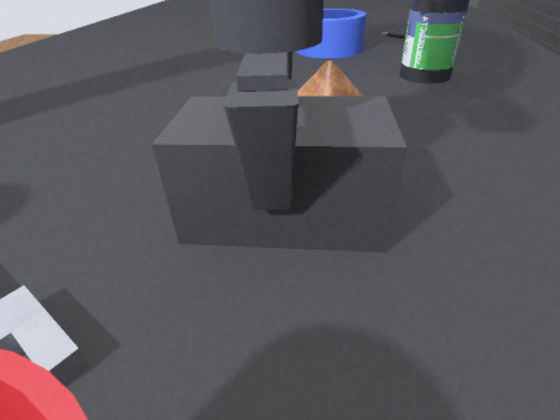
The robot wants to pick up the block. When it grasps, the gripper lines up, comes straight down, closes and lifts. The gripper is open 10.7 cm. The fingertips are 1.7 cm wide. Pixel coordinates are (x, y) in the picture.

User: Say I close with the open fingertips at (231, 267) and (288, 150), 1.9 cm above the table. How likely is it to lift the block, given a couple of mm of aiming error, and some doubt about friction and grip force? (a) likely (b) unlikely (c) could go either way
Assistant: a
